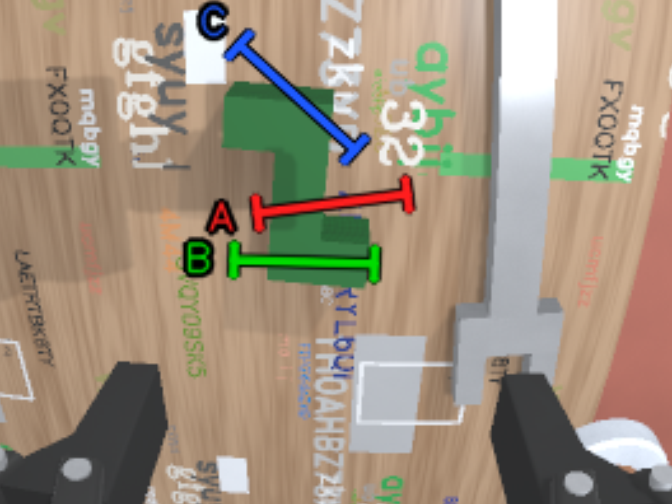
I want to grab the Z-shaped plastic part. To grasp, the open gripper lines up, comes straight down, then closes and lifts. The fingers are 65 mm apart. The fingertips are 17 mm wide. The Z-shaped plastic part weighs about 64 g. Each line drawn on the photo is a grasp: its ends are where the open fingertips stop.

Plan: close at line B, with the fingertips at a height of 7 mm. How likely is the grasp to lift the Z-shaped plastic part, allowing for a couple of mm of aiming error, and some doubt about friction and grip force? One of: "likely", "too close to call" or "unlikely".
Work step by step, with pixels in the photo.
Open fingertips: [234, 259] and [374, 263]
Way in: clear.
The fingers overlap it by 21 mm from their tips.
Width at the pads: 43 mm
Once gripped, the pads press on it about 5° from head-on.
Weight: about 64 g
Center of mass: [300, 185], 39 mm horizontally from the middle of where it's gripped
The pads can hold that.
Answer: likely
